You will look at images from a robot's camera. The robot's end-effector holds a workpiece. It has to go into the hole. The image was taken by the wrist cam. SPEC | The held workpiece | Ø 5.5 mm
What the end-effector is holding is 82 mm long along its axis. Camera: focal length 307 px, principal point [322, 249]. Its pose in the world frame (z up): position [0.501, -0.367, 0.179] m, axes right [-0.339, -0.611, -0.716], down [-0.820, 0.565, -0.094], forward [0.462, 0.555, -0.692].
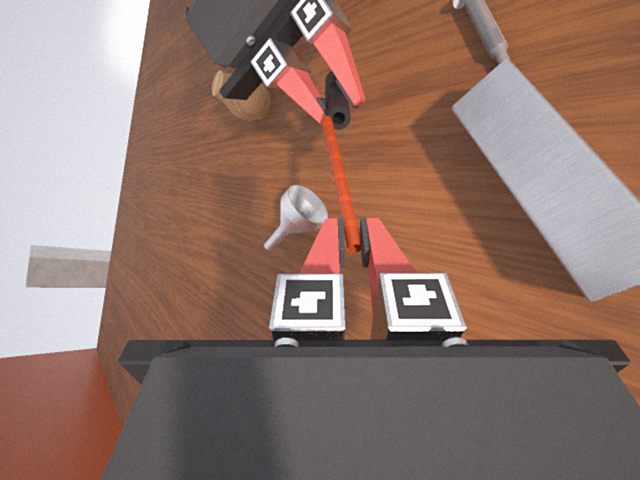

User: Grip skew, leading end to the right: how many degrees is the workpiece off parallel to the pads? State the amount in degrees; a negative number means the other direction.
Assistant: -7

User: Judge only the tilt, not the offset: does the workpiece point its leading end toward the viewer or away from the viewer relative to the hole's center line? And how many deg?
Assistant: toward, 10°

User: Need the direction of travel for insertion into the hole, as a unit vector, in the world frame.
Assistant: [0.90, 0.00, -0.44]

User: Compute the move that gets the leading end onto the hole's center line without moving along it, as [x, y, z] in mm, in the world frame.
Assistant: [-2.2, -4.1, -4.4]

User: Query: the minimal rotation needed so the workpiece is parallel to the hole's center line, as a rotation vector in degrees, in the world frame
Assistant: [1, 12, 3]

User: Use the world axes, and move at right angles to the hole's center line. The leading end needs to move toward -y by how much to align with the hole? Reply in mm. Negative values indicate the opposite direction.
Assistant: 4.1

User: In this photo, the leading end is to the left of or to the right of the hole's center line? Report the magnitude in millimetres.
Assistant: left, 6.4 mm

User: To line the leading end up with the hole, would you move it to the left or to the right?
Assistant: right

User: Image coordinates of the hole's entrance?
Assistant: [338, 118]

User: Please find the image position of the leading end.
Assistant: [326, 120]

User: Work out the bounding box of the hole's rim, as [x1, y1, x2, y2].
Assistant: [332, 111, 345, 124]

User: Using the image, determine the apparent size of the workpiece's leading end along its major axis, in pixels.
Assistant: 11 px

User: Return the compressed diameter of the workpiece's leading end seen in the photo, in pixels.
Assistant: 10 px

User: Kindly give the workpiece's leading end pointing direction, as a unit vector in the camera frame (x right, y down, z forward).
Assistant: [-0.12, -0.80, 0.59]

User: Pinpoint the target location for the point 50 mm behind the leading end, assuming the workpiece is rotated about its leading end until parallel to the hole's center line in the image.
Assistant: [326, 170]

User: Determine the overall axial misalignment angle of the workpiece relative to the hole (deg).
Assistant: 12°
